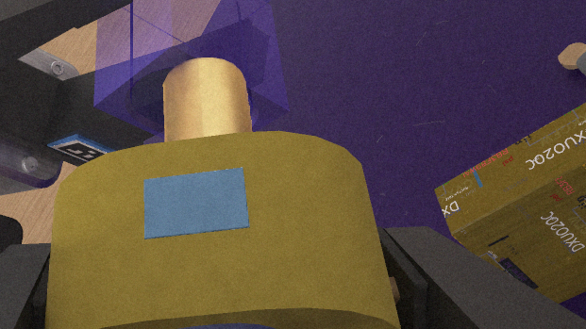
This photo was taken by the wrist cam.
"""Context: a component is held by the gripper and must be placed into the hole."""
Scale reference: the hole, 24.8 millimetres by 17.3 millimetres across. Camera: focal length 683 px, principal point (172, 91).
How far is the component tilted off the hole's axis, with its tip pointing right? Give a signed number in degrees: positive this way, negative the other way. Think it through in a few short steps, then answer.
Tip at (206, 94)
30 mm back along its center line: (220, 253)
If it were straight, that would be at (220, 253)
The difference has a component of 0.0 px right
At about 6.67 px/mm, that's 0.0 / 6.67 = 0.0 mm
Its back end leans asin(0.0 / 30) = 0° that way
Answer: 0

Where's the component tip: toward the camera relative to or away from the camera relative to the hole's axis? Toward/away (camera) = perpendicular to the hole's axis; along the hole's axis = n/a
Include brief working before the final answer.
Tip at (206, 94), hole at (192, 109)
Gap along the axis ≈ 1.4 mm
Pushed straight in, it lands at (206, 88)
Its miss has a component of 19.5 px toward the camera
Scale that way ≈ 3.3 px/mm
Offset = 19.5 / 3.3 = 5.9 mm
Answer: Toward

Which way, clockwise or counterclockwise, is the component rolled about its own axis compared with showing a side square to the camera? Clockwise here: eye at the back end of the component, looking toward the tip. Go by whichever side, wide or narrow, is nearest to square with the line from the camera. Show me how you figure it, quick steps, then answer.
Across its tip, its midline runs from (169, 100) to (244, 89)
Square to the camera, that would run from (168, 98) to (245, 91)
So it's rolled about 5° counterclockwise
Answer: Counterclockwise

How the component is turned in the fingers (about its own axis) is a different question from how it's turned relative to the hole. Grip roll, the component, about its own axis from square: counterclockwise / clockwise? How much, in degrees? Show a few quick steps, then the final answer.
Across its tip, its midline runs from (169, 100) to (244, 89)
Square in the fingers, that would run from (168, 96) to (245, 93)
So it's rolled about 9° counterclockwise
Answer: Counterclockwise, 9 deg

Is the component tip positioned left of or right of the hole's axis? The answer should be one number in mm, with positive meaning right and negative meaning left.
2.7

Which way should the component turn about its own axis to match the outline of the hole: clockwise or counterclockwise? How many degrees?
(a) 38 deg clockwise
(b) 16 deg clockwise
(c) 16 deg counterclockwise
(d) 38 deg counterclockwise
d

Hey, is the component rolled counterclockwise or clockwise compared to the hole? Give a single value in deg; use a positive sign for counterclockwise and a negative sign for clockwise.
-38

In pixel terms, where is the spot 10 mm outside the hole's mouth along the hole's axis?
(195, 154)

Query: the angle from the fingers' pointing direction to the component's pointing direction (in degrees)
42 deg

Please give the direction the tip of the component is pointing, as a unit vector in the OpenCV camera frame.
[-0.04, -0.79, 0.61]

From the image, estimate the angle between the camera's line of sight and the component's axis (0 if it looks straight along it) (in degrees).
53 deg

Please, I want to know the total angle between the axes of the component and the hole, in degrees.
0 deg
